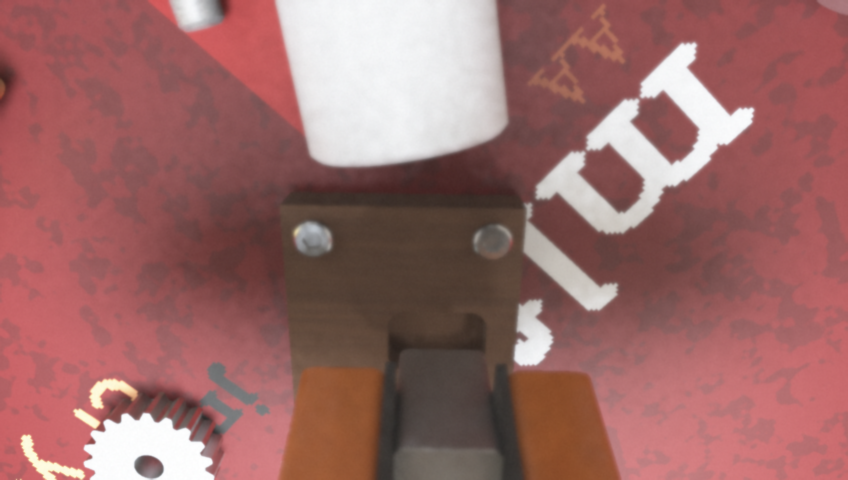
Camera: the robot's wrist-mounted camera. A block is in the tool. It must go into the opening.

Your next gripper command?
It's lined up and straight, so push it straight in.

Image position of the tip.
(442, 371)

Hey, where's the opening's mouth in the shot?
(436, 342)

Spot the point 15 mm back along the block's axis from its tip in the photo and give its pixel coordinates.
(444, 429)

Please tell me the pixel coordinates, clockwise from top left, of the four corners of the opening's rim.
(387, 311), (487, 313), (484, 371), (387, 369)

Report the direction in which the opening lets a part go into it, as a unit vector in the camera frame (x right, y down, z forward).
[0.01, -0.35, 0.94]

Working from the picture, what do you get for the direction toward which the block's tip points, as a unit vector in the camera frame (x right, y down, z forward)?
[0.02, -0.35, 0.94]

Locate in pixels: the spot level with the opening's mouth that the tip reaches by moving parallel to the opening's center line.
(440, 347)
